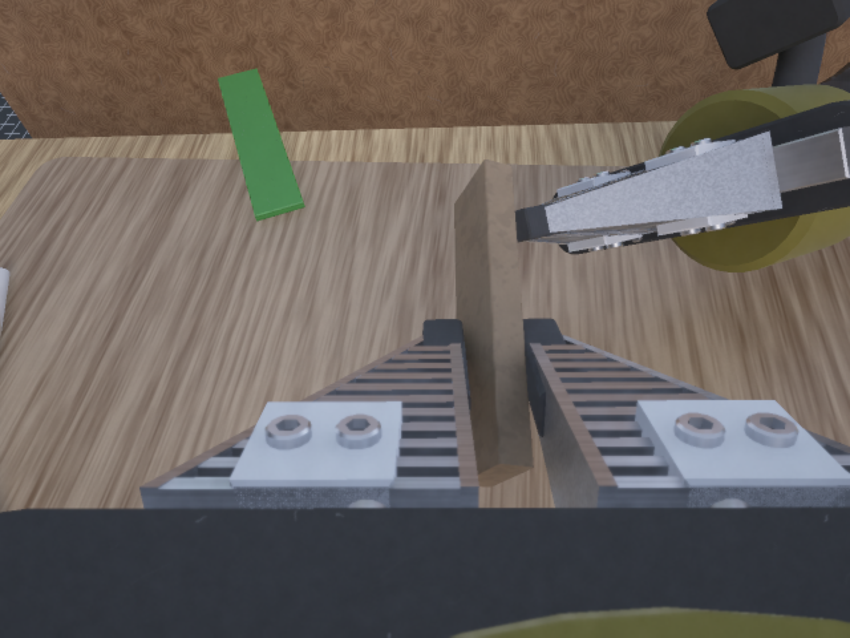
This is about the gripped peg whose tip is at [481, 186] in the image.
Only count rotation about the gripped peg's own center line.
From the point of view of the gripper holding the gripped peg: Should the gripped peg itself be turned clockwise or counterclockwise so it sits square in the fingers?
Counterclockwise
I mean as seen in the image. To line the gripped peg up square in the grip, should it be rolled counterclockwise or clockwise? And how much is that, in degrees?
21 degrees counterclockwise
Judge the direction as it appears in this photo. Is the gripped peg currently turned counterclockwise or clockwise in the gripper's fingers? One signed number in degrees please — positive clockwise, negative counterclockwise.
21
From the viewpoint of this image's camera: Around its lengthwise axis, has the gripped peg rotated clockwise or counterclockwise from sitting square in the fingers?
Clockwise
